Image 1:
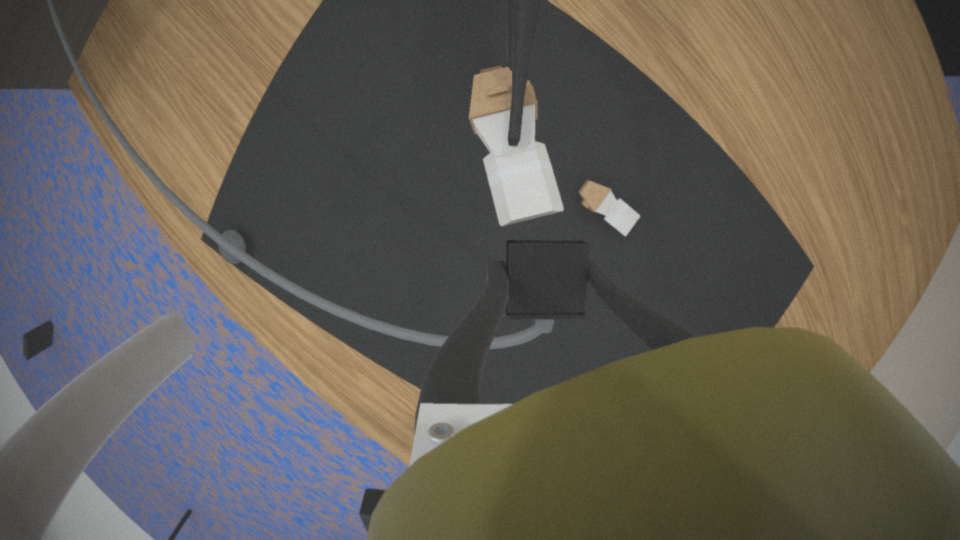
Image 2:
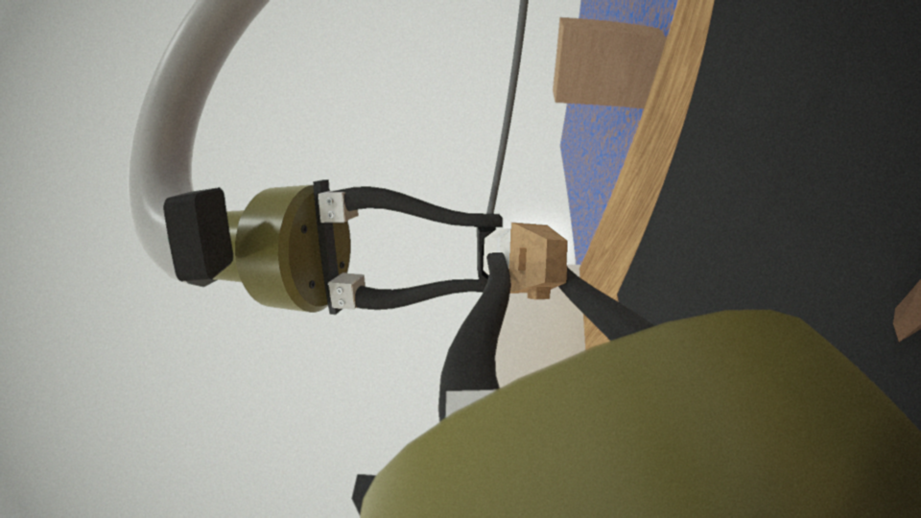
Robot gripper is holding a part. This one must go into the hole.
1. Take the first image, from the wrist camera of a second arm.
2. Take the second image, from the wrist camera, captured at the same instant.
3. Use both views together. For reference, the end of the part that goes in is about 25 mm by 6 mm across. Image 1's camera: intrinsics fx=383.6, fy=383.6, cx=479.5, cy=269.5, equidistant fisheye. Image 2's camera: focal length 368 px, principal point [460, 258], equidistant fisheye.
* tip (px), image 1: [532, 217]
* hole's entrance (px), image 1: [547, 241]
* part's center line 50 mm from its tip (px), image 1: [499, 101]
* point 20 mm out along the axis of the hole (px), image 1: [548, 188]
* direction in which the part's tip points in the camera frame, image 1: [0.23, 0.97, -0.10]
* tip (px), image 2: [489, 254]
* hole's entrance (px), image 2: [488, 260]
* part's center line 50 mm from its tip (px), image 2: [538, 259]
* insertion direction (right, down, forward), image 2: [0.00, -0.29, 0.96]
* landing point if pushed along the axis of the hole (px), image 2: [488, 249]
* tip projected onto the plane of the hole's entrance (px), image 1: [531, 241]
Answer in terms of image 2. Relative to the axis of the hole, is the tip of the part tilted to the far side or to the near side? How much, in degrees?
far side, 9°
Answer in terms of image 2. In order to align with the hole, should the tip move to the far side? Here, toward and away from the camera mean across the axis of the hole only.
yes
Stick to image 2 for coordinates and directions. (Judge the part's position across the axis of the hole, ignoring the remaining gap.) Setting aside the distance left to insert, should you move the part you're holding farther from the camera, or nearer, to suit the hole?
Farther
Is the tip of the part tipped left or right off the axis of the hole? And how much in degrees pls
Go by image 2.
left, 19°
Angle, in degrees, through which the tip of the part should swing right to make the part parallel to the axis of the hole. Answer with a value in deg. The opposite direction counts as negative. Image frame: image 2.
19
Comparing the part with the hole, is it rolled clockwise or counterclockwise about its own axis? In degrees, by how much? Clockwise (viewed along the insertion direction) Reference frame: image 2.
clockwise, 6°
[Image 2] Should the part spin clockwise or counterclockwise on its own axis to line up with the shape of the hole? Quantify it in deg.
counterclockwise, 6°
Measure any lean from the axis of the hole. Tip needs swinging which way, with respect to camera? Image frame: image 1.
Away from the camera.
